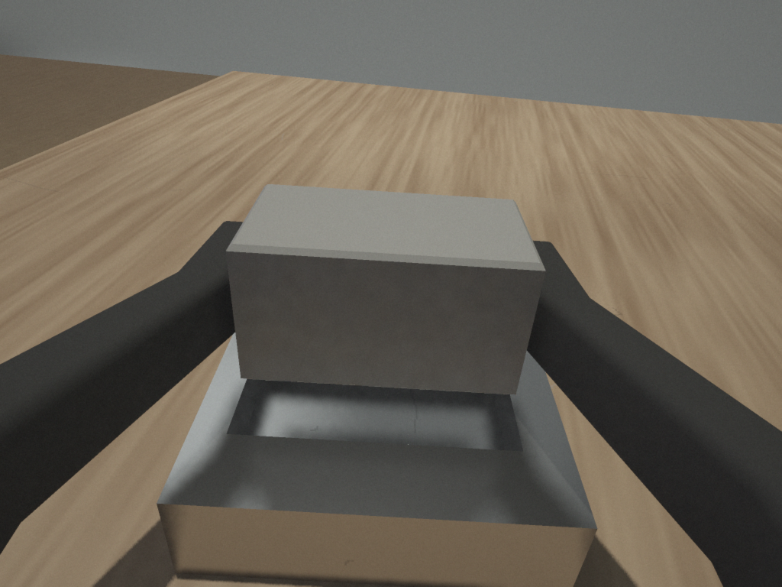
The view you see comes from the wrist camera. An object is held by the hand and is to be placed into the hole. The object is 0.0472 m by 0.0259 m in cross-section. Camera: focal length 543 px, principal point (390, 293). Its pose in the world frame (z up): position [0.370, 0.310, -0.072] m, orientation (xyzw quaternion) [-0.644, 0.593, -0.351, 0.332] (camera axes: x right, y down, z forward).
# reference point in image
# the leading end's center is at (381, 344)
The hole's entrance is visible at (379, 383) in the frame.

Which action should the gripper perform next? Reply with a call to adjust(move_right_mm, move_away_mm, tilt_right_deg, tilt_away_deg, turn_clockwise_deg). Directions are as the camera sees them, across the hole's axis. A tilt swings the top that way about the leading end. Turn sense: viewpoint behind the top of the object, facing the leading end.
adjust(0.0, -1.3, 0, 0, 0)
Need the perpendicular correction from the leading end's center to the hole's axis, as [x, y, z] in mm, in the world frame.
[-1.3, 0.0, 0.0]
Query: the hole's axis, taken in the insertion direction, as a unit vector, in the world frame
[0.00, 0.00, -1.00]
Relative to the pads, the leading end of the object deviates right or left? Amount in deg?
0 degrees
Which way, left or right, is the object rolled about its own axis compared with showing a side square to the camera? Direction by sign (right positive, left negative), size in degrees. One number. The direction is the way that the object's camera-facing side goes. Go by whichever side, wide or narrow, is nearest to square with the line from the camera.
0
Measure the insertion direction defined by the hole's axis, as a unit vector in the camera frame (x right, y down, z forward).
[-0.06, 0.84, 0.53]
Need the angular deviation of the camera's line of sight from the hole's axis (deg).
48
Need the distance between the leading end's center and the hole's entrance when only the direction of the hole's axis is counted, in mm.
8.9
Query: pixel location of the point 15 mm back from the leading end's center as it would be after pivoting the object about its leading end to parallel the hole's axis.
(385, 276)
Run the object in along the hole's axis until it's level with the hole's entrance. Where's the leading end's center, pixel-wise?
(379, 379)
